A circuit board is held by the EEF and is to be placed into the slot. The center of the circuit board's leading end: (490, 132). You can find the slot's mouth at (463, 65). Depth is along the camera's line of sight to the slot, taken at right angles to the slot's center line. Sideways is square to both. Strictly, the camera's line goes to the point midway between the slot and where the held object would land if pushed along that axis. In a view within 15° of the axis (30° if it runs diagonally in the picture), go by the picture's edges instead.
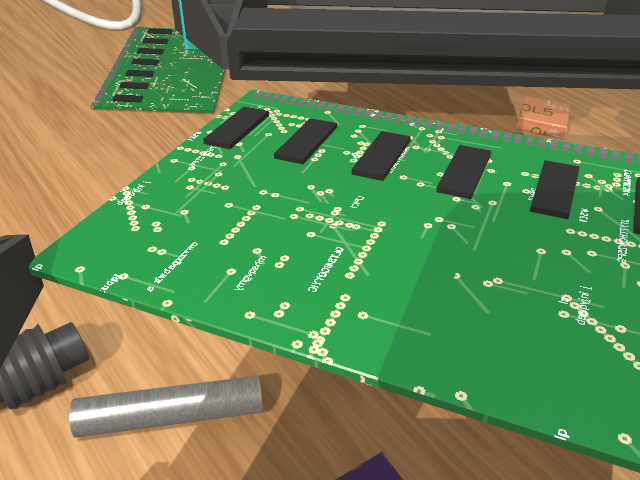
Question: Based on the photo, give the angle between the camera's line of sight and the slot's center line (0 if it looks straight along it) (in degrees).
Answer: 24.0°
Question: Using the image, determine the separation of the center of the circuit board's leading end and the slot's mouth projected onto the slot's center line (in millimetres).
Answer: 32.5 mm
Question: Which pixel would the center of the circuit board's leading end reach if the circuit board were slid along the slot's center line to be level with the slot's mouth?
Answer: (465, 63)
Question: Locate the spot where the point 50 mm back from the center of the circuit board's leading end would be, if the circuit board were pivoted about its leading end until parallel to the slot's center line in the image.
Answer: (561, 334)
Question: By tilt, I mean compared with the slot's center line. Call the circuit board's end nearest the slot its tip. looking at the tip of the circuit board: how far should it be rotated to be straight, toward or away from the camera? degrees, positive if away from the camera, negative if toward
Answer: -10.0°
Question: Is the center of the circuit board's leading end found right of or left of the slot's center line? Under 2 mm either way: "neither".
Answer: neither
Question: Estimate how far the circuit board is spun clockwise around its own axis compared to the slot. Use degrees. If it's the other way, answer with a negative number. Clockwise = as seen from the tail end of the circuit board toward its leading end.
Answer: -1.4
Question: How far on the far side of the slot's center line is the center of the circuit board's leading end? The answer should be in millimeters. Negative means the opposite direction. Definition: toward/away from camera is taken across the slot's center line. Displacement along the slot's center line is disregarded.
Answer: -0.3
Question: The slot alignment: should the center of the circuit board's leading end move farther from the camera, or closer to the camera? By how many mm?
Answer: farther, 0.3 mm
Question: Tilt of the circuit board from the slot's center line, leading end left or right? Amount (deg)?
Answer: right, 18.5°
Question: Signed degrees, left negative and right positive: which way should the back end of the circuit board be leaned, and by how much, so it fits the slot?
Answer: +18.5°
